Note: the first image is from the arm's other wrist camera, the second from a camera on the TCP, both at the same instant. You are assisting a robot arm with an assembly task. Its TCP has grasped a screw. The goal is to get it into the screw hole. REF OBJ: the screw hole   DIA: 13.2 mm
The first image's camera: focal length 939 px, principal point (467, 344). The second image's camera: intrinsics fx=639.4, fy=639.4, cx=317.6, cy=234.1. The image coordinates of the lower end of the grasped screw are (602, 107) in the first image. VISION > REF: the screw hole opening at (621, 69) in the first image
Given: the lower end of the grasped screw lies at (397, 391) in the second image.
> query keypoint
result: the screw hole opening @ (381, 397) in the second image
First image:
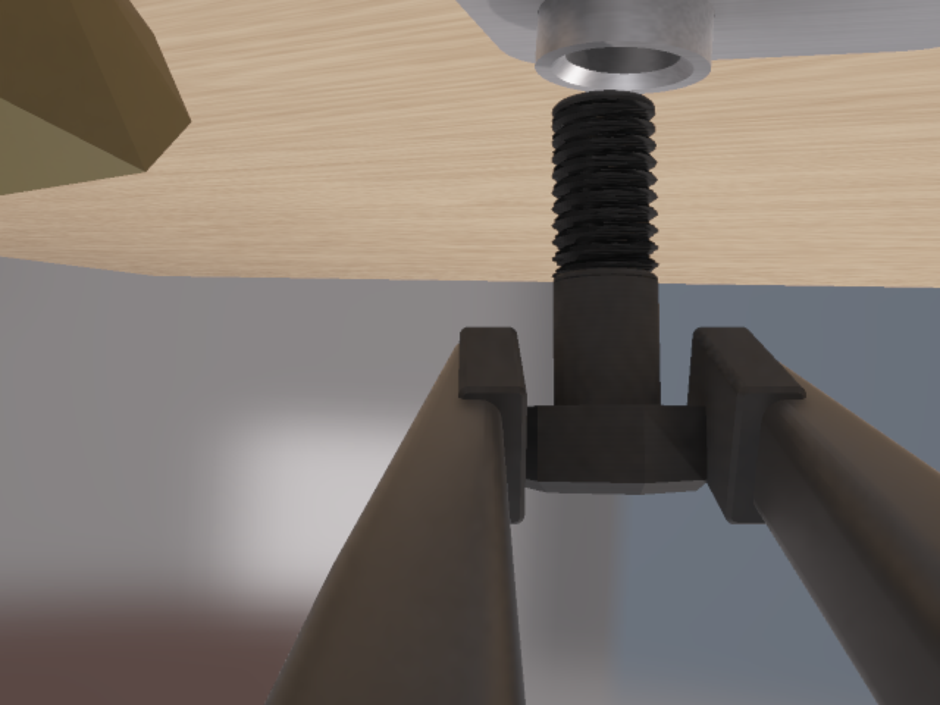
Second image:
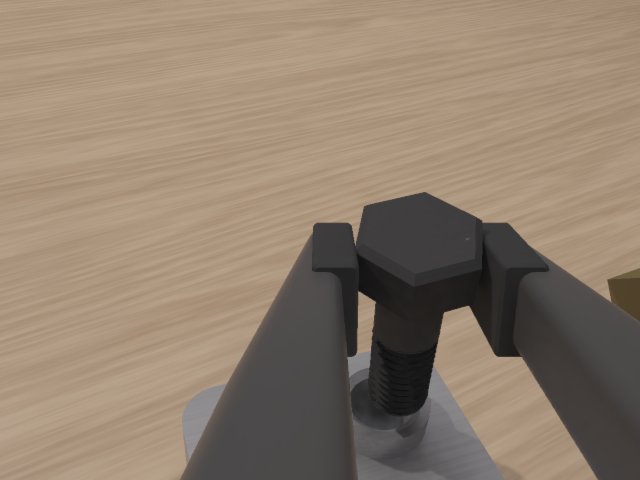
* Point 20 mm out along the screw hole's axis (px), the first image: (611, 242)
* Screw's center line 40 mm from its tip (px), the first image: (607, 463)
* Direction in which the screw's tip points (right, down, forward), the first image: [0.00, -1.00, 0.09]
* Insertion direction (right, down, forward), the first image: [0.06, -1.00, 0.01]
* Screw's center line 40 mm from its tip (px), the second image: (418, 243)
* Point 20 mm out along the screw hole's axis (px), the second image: (394, 329)
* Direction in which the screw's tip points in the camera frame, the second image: [0.00, 0.74, 0.67]
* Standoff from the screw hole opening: 5.1 mm
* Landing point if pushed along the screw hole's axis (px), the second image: (393, 407)
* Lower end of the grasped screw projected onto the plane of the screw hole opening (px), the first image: (605, 62)
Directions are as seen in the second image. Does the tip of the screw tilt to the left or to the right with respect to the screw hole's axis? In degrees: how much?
Right, 2°
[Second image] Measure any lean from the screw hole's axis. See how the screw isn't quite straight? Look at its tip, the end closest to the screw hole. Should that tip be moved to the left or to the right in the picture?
Left
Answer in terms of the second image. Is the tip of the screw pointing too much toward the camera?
No
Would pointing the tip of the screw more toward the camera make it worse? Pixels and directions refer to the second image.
No
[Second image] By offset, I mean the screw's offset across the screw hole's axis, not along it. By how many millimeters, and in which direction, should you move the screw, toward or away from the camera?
1.7 mm away from the camera
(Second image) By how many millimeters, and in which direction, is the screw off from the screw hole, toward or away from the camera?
1.7 mm toward the camera
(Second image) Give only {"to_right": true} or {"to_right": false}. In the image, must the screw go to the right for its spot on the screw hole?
{"to_right": false}
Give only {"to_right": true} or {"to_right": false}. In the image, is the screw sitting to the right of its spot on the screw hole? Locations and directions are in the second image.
{"to_right": true}
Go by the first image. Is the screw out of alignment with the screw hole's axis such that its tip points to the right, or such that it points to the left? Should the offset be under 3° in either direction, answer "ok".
Left
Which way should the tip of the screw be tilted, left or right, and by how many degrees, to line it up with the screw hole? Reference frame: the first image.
Right, 4 degrees
